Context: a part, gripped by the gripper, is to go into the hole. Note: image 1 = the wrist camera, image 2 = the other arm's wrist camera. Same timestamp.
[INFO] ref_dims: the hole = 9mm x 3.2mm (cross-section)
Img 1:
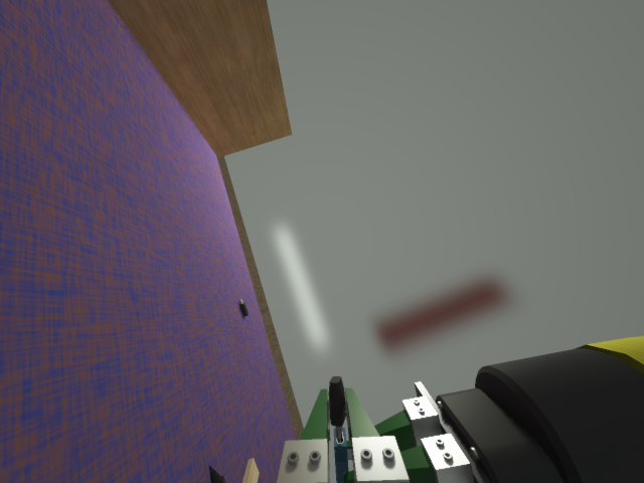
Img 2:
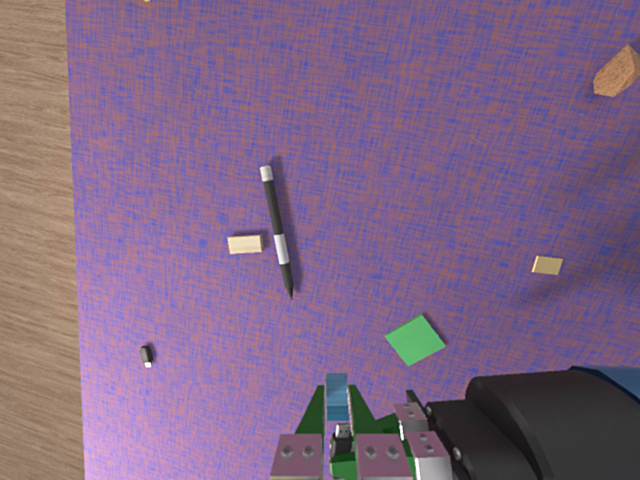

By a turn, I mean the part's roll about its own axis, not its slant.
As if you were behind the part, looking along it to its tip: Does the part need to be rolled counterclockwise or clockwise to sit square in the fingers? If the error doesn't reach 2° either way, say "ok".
Counterclockwise
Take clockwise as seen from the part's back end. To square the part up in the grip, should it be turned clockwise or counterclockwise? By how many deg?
Counterclockwise, 15°
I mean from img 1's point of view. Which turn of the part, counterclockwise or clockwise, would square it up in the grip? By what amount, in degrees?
Counterclockwise, 15°
